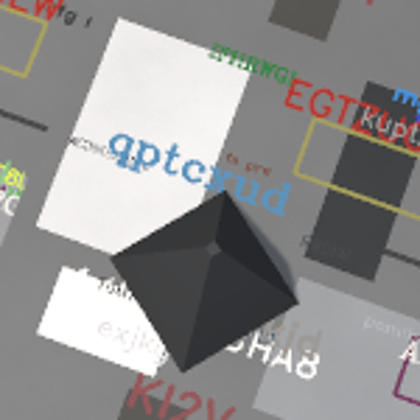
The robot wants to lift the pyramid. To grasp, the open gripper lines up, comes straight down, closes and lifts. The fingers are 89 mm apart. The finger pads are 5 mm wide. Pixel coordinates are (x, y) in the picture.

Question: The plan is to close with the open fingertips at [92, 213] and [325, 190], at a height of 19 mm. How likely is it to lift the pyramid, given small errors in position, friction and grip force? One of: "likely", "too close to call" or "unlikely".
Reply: unlikely
